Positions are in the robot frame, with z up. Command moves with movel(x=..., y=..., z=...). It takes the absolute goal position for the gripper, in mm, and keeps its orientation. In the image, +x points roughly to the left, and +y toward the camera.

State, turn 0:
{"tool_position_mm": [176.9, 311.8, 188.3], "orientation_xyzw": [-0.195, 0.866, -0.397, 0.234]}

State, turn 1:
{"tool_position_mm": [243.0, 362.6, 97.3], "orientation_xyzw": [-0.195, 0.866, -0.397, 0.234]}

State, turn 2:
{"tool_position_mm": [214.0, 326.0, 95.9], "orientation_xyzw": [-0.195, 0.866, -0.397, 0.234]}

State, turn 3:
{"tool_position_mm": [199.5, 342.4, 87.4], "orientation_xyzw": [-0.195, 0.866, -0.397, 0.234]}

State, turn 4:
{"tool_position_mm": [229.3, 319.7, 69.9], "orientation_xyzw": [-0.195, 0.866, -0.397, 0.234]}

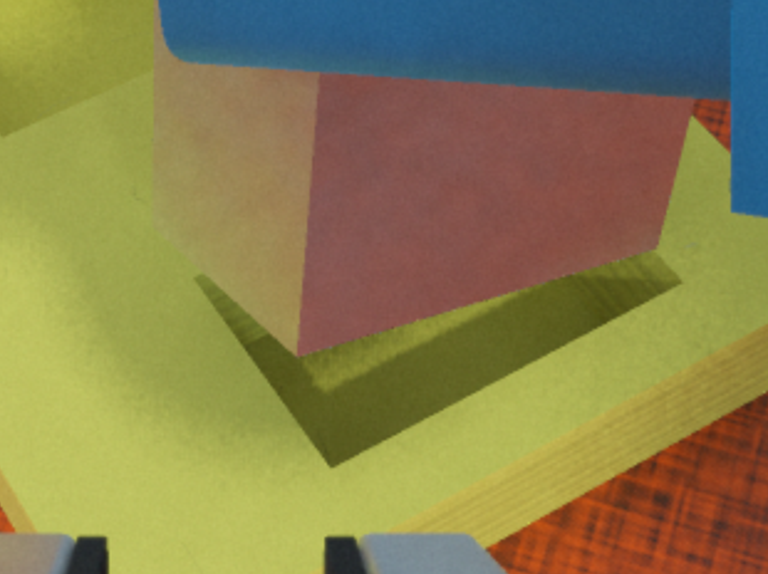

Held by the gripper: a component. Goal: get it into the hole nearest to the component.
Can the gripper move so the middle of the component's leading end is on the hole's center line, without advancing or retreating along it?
movel(x=223.9, y=315.7, z=69.9)
